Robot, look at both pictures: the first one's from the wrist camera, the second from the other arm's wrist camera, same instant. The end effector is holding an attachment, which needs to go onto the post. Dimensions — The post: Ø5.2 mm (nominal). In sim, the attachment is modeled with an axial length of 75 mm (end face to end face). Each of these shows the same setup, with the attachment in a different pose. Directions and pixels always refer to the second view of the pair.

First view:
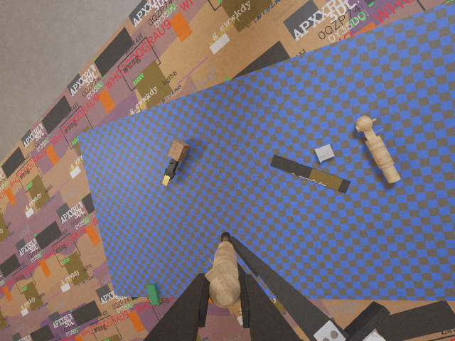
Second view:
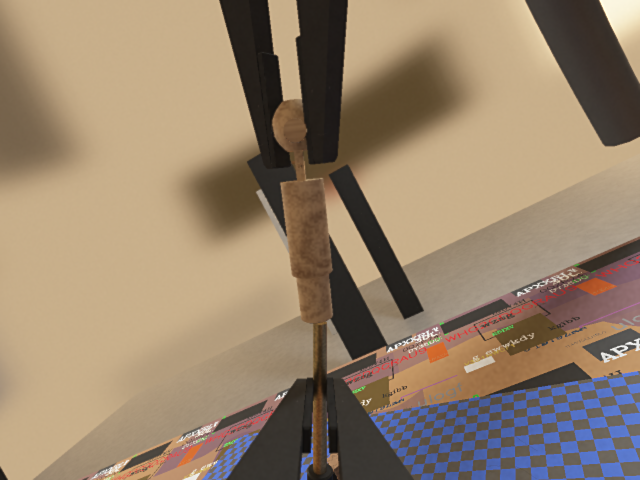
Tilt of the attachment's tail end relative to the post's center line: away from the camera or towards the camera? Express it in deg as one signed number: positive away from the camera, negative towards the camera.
-6.3

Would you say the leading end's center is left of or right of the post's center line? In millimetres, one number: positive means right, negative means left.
-1

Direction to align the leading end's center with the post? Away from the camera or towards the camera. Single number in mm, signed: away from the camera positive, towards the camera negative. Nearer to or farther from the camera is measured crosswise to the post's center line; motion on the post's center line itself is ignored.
1

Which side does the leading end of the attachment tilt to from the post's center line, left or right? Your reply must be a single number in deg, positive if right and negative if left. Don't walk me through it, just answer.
5.9

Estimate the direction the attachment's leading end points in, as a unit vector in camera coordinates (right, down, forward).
[0.10, 0.97, 0.20]

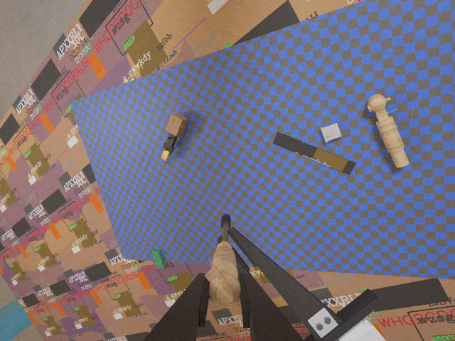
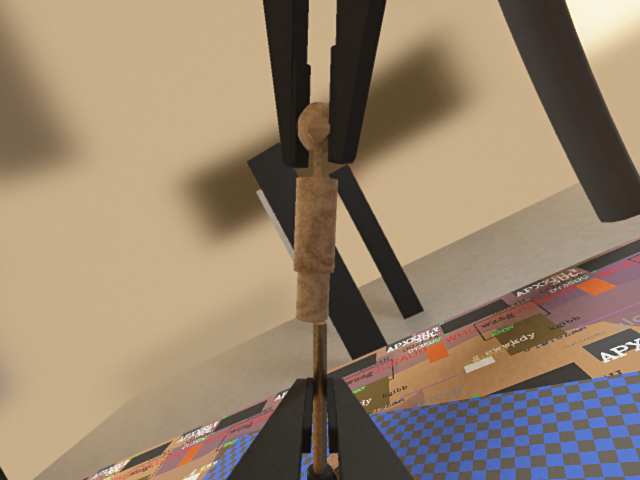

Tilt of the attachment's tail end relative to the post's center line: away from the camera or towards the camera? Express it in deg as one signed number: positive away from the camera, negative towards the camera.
1.4

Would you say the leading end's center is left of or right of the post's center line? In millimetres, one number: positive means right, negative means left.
-3

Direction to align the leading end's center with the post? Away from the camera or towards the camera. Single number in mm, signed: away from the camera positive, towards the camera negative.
3

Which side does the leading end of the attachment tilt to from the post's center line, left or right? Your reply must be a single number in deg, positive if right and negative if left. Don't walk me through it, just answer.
-2.3

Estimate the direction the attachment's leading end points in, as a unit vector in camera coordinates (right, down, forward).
[-0.04, 1.00, 0.07]

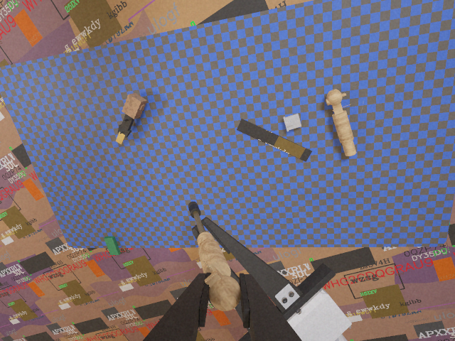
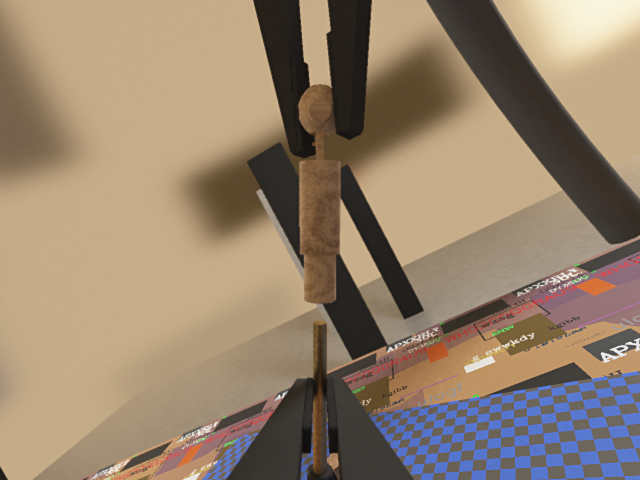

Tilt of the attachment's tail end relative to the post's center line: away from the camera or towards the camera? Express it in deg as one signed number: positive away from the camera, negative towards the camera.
-0.1

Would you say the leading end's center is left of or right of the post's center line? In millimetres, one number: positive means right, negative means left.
0

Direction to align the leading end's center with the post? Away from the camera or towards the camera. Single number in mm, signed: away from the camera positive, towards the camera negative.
0

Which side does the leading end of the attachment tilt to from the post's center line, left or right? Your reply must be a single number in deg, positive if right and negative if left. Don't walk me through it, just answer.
0.0

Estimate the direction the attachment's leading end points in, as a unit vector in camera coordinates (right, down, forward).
[0.00, 1.00, 0.09]

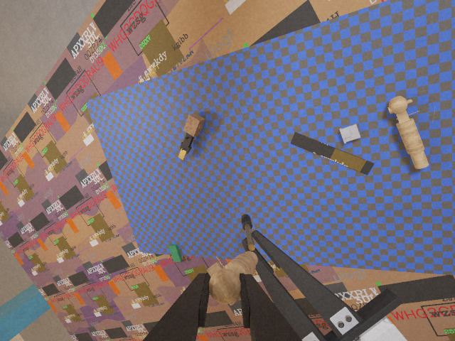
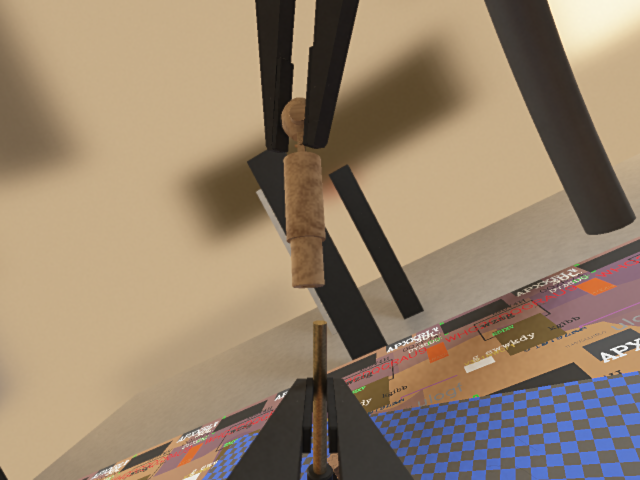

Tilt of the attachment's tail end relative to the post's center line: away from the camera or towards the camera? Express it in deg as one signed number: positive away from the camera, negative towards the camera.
18.5

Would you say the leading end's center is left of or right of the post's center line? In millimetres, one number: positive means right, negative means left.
-4

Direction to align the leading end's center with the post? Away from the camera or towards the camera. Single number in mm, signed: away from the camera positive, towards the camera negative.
1

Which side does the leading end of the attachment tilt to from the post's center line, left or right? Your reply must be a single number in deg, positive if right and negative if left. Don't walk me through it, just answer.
2.9

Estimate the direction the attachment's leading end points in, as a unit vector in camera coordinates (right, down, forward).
[0.06, 0.97, -0.23]

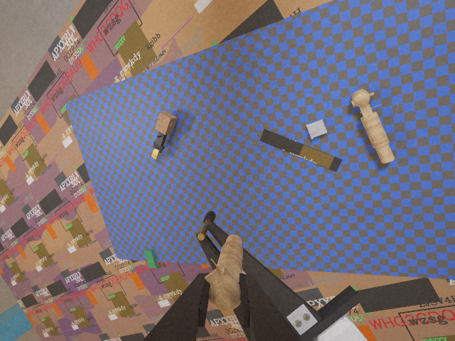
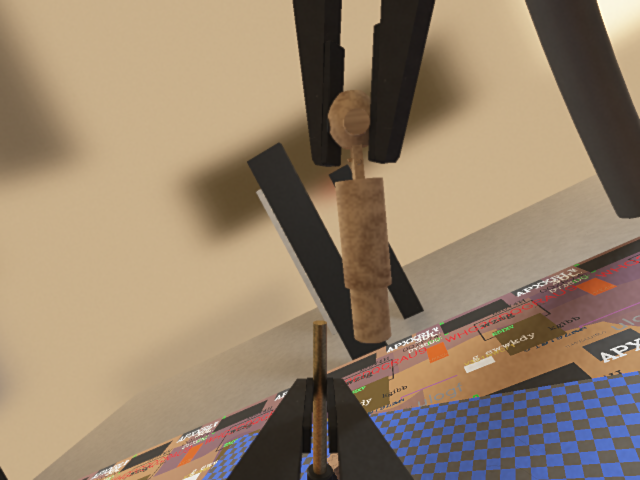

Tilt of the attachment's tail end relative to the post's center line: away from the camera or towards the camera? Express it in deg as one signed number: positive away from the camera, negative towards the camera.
-1.2

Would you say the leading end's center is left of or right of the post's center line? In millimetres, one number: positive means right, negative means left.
18

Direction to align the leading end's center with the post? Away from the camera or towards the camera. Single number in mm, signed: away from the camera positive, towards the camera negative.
17

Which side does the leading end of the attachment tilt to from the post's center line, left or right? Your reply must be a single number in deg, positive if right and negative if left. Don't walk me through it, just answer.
5.8

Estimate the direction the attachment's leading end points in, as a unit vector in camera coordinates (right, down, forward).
[0.10, 0.99, 0.11]

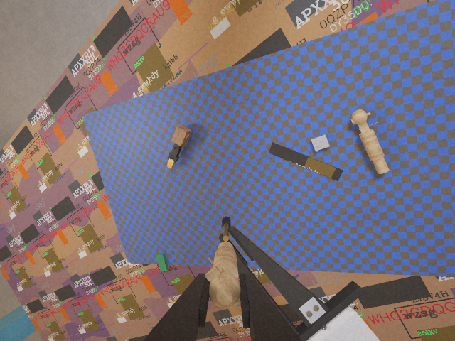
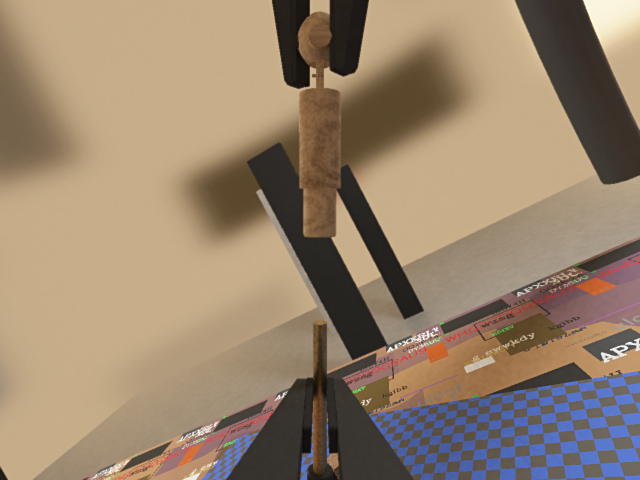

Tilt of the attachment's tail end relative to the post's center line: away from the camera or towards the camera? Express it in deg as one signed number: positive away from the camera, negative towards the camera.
0.0

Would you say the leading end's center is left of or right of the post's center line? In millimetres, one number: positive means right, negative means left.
0

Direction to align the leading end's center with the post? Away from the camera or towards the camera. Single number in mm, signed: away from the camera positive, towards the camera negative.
0

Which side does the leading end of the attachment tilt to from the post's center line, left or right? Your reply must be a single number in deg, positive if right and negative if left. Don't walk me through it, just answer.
0.0

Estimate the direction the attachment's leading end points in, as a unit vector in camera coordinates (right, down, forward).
[0.00, 1.00, 0.09]
